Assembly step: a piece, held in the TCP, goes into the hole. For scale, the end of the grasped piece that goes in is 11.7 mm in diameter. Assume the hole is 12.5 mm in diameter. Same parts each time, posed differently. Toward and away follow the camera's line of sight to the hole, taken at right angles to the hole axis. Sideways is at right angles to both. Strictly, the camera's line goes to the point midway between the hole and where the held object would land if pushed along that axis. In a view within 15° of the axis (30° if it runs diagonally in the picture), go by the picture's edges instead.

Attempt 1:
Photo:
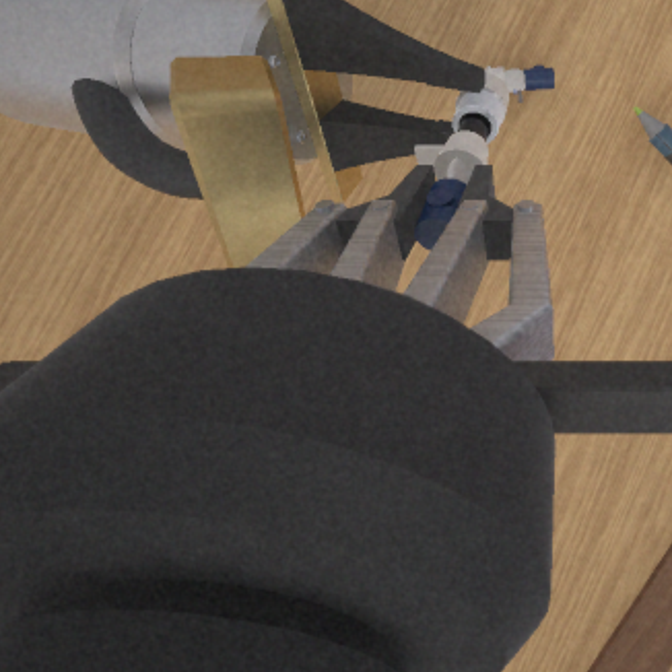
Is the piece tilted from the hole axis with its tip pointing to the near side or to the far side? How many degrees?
1 degree to the far side

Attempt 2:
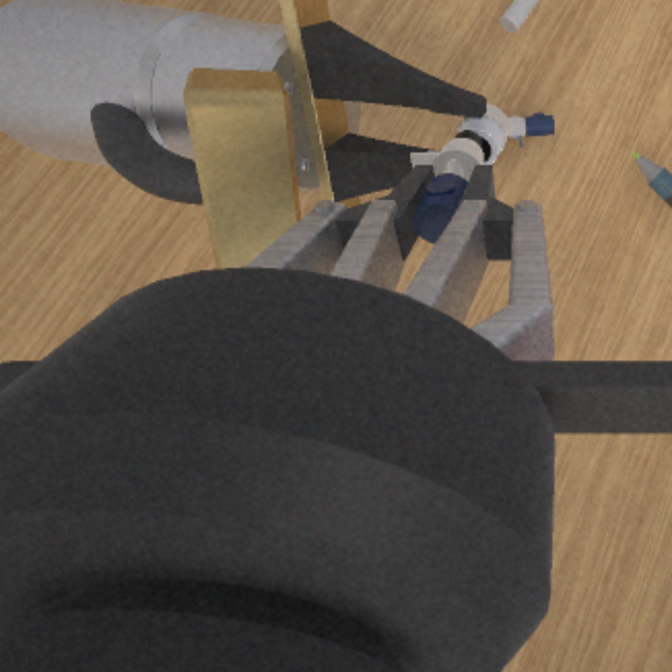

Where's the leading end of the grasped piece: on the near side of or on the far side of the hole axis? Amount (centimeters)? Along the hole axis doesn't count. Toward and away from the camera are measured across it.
0.24 cm to the near side

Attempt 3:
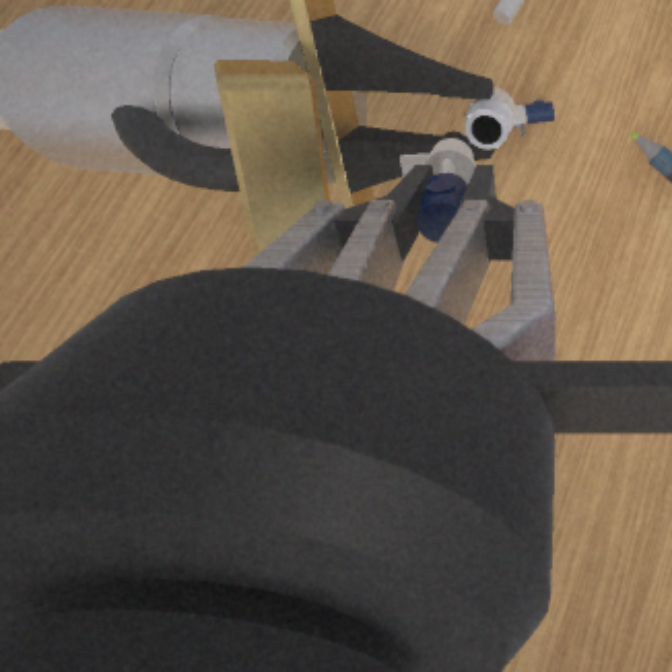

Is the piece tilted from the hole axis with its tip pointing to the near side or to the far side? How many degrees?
4 degrees to the far side

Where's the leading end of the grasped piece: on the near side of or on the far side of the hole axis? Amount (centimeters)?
0.62 cm to the far side

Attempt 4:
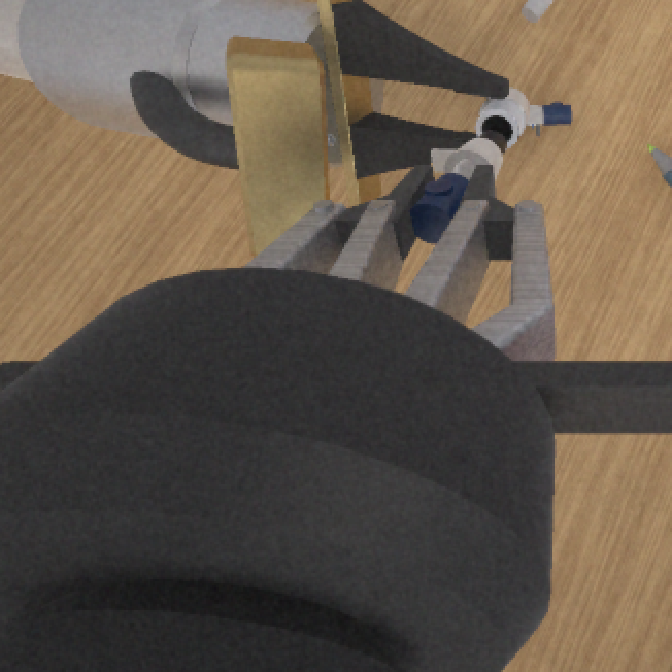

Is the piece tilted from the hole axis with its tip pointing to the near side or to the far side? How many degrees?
3 degrees to the near side

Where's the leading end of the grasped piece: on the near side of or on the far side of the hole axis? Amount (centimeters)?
0.17 cm to the far side

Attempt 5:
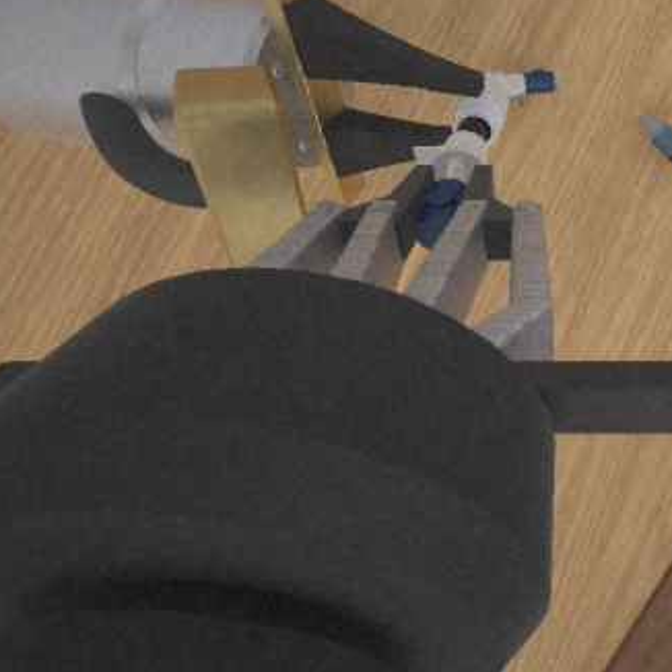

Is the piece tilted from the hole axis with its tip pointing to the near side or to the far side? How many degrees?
1 degree to the far side

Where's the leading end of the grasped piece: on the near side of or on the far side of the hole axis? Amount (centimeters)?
0.15 cm to the near side

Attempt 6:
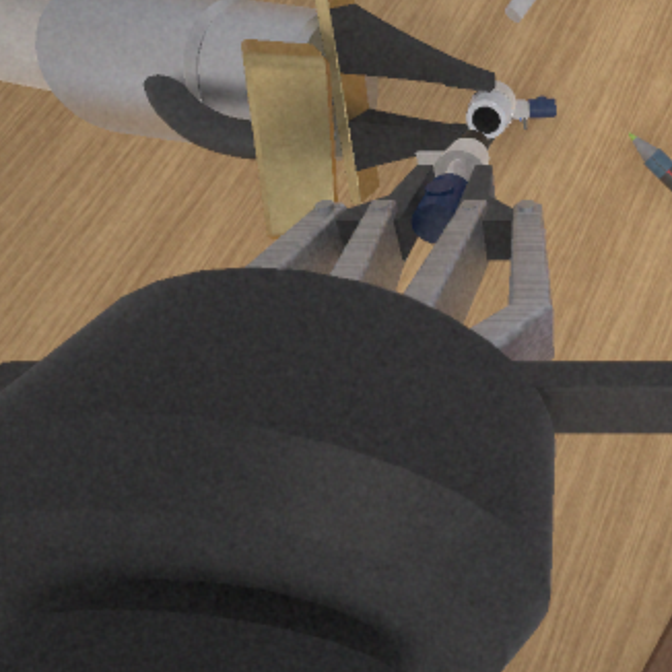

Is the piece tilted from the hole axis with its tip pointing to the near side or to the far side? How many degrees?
0 degrees

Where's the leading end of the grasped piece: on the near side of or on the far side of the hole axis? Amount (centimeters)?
0.00 cm

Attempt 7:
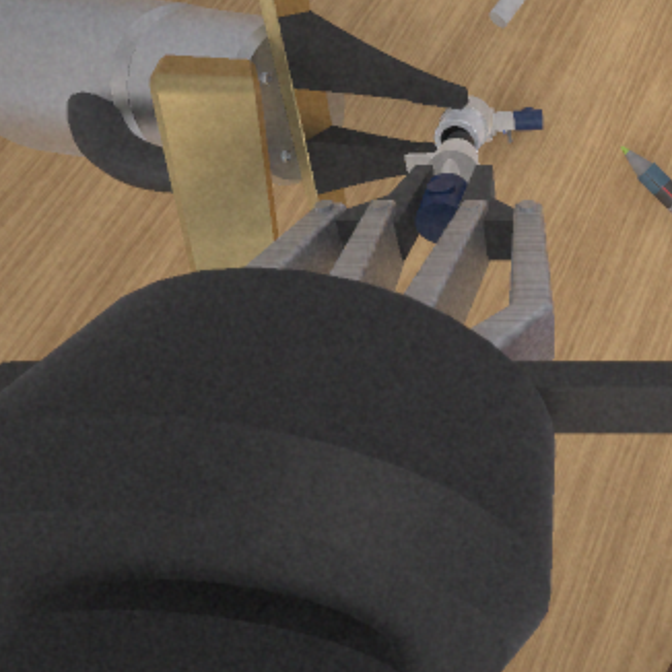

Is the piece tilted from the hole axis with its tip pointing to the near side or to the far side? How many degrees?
4 degrees to the far side

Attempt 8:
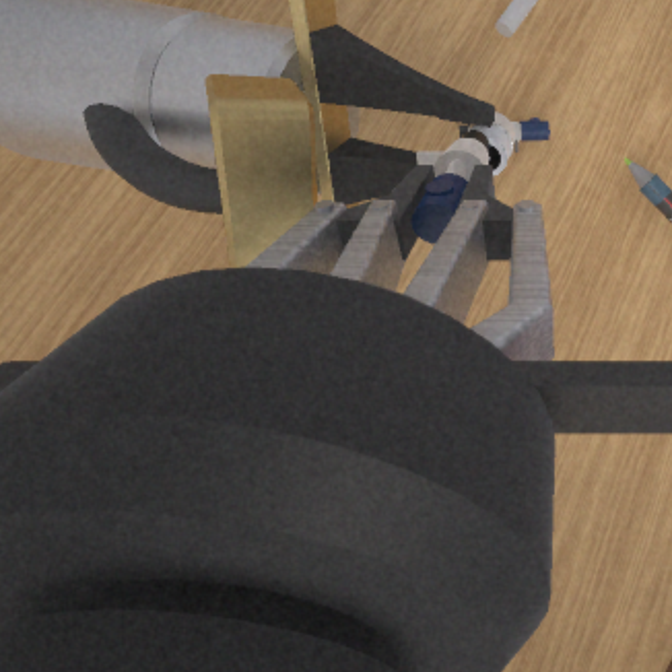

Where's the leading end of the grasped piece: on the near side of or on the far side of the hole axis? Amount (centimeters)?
0.61 cm to the near side
